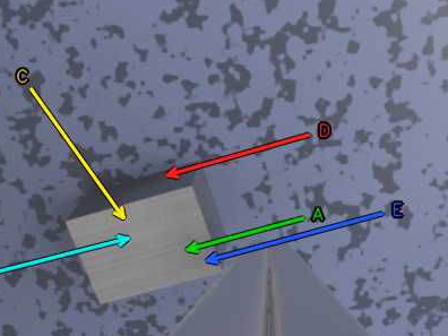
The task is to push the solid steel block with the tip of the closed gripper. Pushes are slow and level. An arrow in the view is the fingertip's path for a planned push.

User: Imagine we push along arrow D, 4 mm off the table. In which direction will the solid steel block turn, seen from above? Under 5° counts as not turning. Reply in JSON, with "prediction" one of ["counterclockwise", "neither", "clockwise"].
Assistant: {"prediction": "counterclockwise"}
